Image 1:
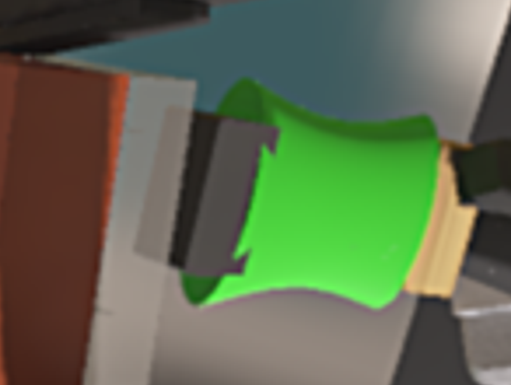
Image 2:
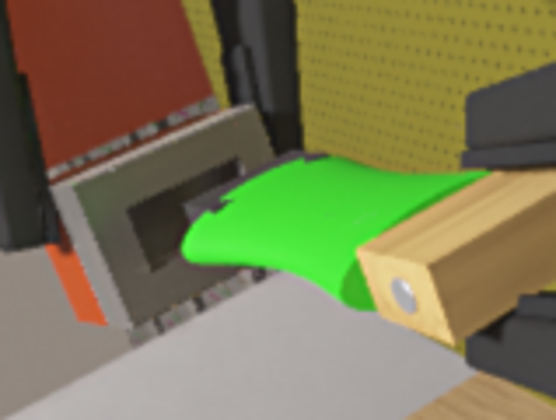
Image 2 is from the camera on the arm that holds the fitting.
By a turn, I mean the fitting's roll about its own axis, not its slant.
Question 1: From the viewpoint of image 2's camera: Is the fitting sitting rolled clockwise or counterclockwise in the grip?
counterclockwise
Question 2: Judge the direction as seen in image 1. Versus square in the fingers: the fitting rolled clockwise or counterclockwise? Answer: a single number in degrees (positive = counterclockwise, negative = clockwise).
-26
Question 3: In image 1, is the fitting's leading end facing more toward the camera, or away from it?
toward
